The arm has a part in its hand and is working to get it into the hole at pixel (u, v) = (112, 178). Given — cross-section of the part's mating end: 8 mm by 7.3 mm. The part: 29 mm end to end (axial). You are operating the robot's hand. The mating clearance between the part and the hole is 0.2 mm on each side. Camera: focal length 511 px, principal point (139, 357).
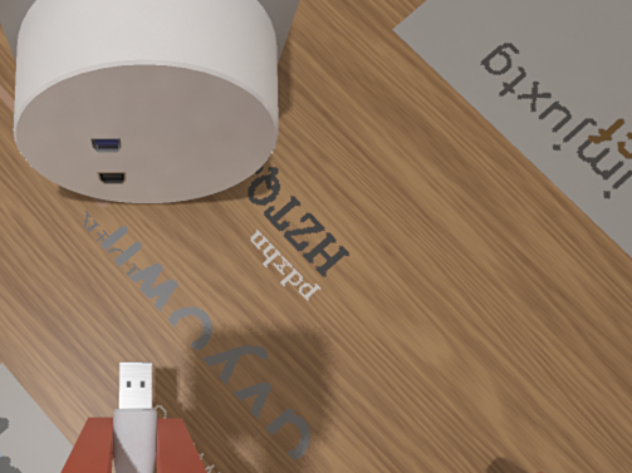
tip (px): (135, 363)
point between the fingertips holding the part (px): (135, 429)
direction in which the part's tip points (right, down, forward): [0.01, -0.99, 0.12]
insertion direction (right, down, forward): [0.01, -0.99, 0.12]
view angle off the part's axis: 84 deg
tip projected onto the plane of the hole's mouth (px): (139, 122)
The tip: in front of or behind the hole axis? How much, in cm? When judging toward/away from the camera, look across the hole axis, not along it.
in front, 3.4 cm
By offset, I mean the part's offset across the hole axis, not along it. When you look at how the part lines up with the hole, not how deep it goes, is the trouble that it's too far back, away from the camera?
No
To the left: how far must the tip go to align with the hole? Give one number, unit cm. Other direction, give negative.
0.8
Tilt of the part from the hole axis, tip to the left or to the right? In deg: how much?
0 deg
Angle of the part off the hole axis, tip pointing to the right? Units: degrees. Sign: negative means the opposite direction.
0
